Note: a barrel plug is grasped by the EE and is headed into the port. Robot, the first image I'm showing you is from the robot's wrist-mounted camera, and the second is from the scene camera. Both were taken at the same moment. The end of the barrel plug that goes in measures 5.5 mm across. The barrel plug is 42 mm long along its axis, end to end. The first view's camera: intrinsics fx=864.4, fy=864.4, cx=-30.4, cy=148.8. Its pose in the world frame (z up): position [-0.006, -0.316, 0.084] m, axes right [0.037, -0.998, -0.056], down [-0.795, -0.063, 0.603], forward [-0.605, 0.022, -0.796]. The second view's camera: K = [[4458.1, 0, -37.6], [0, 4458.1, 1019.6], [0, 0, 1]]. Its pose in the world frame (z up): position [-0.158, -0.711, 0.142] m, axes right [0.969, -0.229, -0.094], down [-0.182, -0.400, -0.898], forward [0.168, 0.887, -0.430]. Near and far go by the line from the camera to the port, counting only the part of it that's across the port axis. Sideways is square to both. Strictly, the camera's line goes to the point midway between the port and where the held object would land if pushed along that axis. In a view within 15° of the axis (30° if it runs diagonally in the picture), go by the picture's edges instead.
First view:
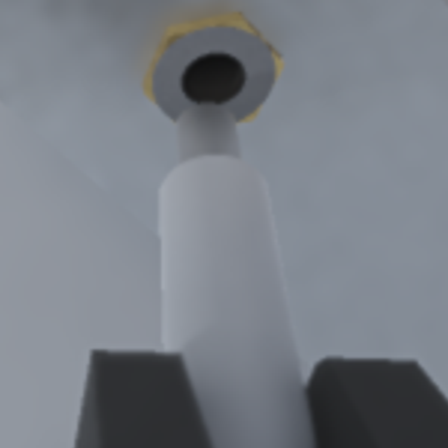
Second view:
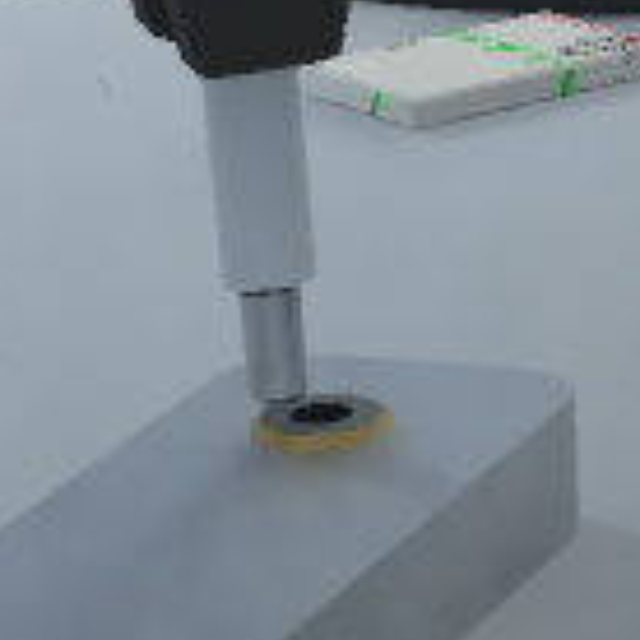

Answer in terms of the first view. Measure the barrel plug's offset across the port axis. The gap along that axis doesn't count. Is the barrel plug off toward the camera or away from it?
away
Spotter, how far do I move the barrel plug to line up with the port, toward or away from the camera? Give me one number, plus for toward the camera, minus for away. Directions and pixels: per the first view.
+3.2 mm
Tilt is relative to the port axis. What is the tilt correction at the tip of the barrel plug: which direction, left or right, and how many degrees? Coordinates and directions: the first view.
Left, 5°
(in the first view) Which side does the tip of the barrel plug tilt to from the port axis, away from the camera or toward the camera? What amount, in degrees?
Away, 2°
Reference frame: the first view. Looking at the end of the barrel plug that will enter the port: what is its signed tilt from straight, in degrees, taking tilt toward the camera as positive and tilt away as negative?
-2°
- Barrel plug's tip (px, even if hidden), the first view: [205, 122]
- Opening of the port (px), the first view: [213, 79]
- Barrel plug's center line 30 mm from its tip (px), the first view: [232, 378]
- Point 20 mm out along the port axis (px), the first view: [258, 223]
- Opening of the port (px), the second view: [320, 414]
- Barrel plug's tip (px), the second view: [279, 400]
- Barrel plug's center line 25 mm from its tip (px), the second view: [253, 124]
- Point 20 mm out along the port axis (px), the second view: [307, 199]
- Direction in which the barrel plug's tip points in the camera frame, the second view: [0.12, 0.93, 0.34]
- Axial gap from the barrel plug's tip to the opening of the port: 1.8 mm
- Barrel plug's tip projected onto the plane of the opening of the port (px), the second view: [281, 419]
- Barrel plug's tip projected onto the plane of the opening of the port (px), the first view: [202, 111]
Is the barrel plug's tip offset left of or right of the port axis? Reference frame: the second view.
Left
